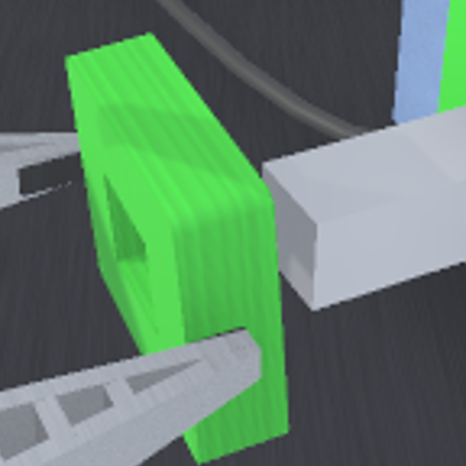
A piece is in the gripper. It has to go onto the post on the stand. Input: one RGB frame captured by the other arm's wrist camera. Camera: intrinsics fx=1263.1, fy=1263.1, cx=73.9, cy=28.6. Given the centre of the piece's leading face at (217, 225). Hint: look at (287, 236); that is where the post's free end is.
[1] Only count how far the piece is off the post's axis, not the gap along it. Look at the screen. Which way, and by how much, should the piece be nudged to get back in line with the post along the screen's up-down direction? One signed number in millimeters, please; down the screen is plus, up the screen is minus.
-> +5.3 mm
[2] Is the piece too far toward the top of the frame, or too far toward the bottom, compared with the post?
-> Too far toward the top
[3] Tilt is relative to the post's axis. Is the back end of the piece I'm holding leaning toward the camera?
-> No.
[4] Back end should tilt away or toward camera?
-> toward
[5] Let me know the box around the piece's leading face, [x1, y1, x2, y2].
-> [149, 28, 290, 438]
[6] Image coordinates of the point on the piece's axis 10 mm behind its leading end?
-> (164, 242)
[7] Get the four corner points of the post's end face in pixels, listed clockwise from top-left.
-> (262, 163), (317, 224), (312, 310), (259, 246)
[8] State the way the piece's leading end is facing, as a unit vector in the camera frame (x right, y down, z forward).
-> [0.95, -0.26, 0.19]
